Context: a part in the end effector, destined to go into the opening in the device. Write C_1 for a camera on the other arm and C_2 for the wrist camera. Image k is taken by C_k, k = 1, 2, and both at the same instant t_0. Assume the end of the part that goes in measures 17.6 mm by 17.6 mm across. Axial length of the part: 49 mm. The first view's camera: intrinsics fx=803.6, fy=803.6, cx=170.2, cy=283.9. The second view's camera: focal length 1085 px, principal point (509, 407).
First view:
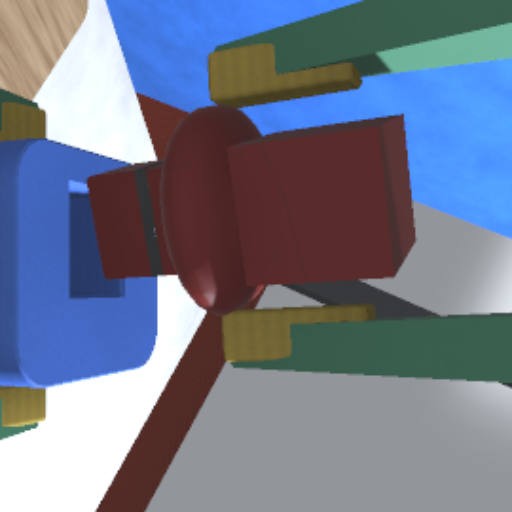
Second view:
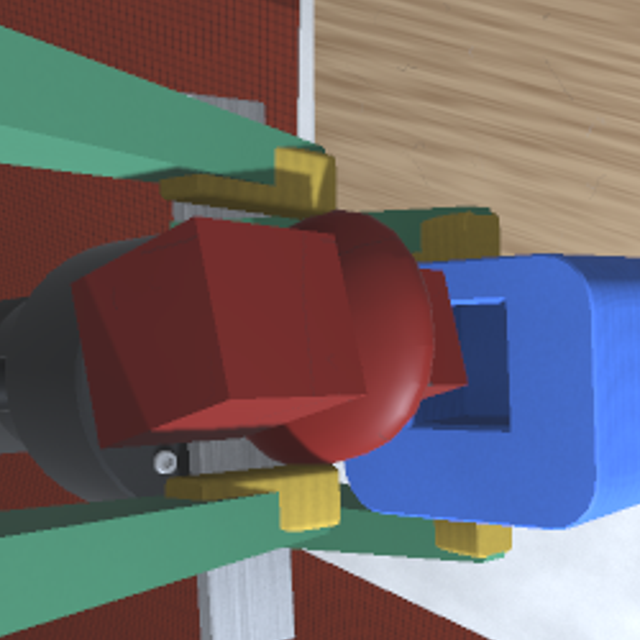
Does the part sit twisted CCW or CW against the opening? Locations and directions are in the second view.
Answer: It sits twisted 15° CCW.
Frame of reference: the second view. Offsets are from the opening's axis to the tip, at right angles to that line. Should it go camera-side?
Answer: Yes.
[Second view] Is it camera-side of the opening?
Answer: No.
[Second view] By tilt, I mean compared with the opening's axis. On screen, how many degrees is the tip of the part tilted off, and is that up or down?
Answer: 3°, down
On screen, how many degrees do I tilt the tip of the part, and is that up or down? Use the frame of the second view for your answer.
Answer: 3°, up
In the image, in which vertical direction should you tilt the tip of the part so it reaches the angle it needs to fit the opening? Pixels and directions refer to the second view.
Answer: Up
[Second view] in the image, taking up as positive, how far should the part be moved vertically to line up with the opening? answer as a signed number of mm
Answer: -4 mm
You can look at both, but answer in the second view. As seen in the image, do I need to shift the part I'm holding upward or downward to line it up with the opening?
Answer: downward
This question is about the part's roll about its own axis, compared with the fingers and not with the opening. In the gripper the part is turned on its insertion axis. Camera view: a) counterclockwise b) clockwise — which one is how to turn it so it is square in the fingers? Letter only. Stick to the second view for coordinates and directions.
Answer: b
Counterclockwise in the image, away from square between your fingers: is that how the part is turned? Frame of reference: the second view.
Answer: Yes
